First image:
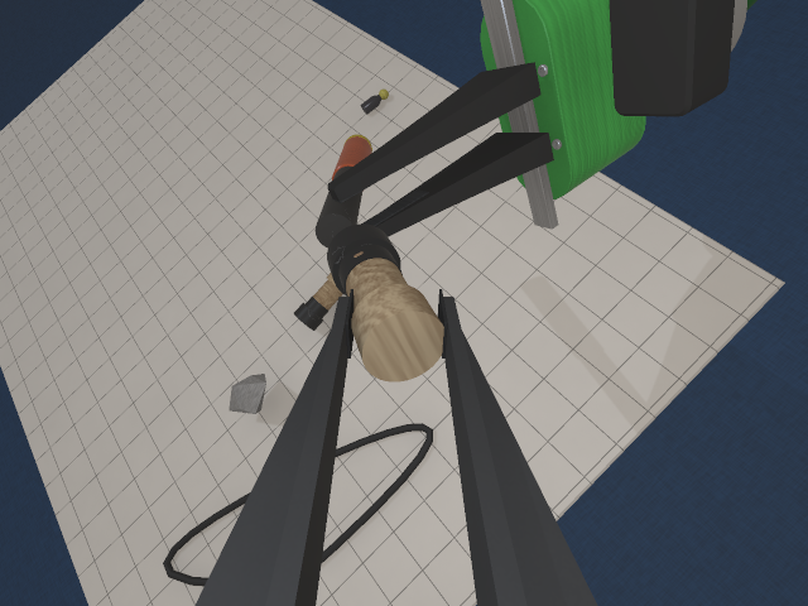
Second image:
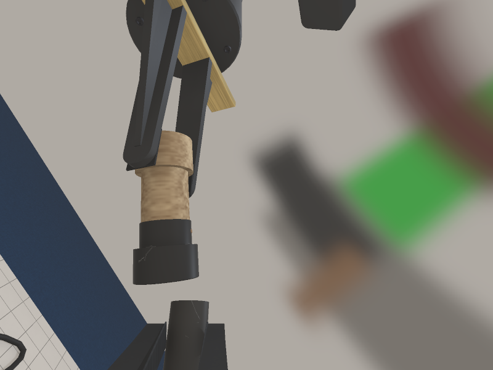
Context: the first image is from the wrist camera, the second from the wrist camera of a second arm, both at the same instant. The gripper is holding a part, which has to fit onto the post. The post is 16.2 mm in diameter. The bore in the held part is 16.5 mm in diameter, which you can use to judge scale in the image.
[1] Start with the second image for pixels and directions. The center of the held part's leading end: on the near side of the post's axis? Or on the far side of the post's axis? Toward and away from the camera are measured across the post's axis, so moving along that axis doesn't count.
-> near side

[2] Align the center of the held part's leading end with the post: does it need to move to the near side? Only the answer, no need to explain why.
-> no

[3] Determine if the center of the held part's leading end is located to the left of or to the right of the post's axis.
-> left

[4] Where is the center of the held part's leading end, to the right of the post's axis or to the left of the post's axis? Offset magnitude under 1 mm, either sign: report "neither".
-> left

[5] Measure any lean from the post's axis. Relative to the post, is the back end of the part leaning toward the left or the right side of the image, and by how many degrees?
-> Toward the left side, 8.0 degrees

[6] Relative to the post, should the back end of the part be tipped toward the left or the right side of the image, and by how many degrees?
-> Toward the right side, 8.0 degrees

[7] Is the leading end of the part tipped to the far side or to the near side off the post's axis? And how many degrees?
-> 14.2° to the far side
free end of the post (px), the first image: [335, 232]
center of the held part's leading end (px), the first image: [359, 254]
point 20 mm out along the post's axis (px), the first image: [328, 255]
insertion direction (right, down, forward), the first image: [-0.01, -0.56, 0.83]
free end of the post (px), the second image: [190, 302]
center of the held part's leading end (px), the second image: [167, 279]
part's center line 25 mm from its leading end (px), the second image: [165, 220]
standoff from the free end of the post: 8.0 mm
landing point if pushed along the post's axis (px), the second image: [164, 300]
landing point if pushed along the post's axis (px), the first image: [361, 245]

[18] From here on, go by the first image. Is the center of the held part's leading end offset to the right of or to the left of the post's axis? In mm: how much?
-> 11.6 mm right

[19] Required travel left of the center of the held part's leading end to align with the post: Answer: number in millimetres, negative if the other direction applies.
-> 11.6
